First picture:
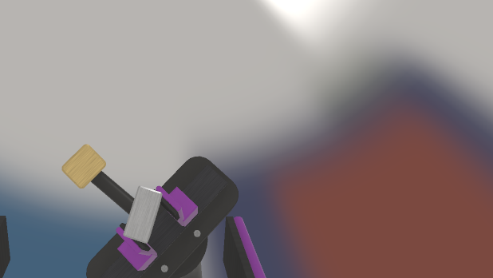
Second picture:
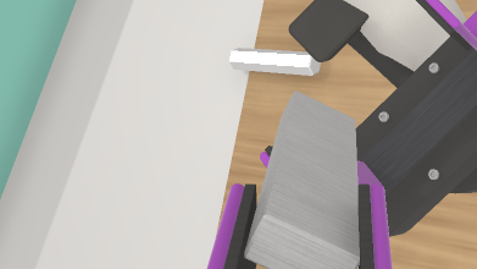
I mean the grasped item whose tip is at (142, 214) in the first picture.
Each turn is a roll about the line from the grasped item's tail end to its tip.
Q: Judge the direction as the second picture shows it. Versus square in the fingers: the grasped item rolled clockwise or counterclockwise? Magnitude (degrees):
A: 27° clockwise
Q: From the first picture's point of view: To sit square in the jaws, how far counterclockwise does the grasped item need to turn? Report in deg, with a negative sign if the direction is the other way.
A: -27
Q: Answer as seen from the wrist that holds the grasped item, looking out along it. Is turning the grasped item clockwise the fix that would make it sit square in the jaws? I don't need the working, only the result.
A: no
